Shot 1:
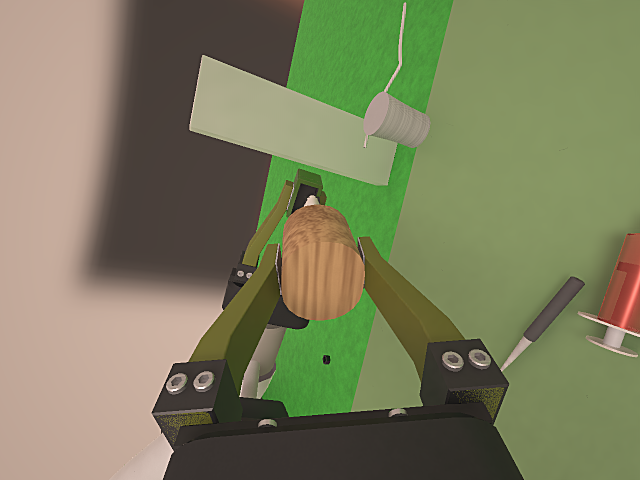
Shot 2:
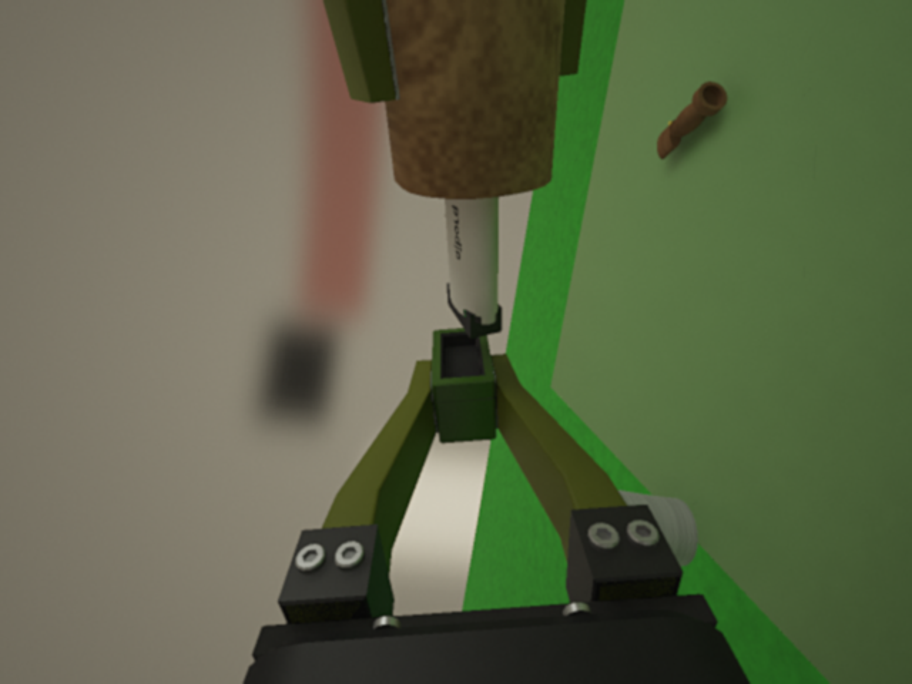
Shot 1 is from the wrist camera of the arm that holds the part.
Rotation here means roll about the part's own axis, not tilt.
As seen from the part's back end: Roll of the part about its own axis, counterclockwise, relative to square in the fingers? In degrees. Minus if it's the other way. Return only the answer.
-7
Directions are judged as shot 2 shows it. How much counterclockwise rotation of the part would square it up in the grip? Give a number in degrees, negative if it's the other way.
7
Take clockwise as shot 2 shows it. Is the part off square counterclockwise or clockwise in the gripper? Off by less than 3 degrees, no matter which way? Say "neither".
clockwise
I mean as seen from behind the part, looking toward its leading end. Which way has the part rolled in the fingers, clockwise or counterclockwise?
clockwise
